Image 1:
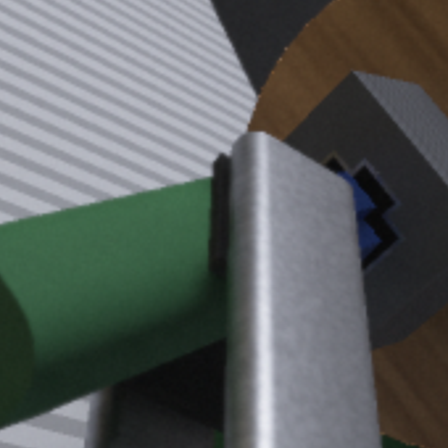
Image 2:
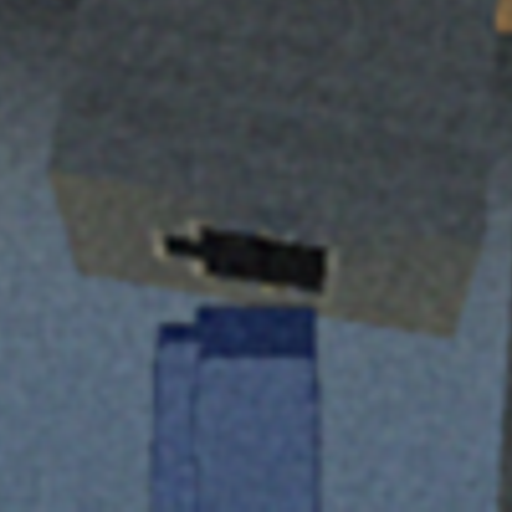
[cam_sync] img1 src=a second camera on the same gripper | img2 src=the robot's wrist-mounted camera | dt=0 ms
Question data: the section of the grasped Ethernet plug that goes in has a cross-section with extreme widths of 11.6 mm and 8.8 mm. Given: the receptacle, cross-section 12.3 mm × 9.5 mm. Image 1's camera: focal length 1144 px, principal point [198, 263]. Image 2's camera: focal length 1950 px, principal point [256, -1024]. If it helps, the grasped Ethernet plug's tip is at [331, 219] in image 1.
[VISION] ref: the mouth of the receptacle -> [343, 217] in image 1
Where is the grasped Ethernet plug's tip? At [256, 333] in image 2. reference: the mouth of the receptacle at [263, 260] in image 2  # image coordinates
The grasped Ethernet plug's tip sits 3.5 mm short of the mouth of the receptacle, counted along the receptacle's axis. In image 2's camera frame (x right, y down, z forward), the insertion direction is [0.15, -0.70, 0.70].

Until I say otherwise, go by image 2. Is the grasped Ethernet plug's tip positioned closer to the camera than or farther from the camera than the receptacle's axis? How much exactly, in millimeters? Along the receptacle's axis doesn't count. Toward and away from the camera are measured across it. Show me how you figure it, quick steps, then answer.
Image 2: leading end at [256, 333], receptacle at [263, 260]
Image 1: leading end at [331, 219], receptacle at [343, 217]
Let g be the gap along the axis, d the offset away from image 2's camera, and s the offset to the right in image 2
s ≈ 0.1 mm
In image 2 it looks 3.4 mm out along the axis: 0.98 g + 0.2 d = 3.4
In image 1 it looks 0.2 mm across the axis (down is positive): -0.81 d + 0.59 s = 0.2
Solving: g = 3.5 mm, d = -0.2 mm
Answer: 0.2 mm closer
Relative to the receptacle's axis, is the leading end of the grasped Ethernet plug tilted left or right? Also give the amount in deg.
8° left
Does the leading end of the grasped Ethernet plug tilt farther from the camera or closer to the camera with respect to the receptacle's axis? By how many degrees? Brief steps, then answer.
If it were straight, the grasped Ethernet plug would be seen about 80° from end-on
It's seen about 77° from end-on
Its tail end leans 80 - 77 = 3° closer to the camera, so its leading end points farther from the camera
Answer: 3° farther
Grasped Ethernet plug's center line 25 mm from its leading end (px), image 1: [202, 261]
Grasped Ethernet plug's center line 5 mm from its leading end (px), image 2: [256, 442]
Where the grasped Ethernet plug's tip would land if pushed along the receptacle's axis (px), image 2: [264, 260]
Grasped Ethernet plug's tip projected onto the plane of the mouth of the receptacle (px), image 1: [344, 219]
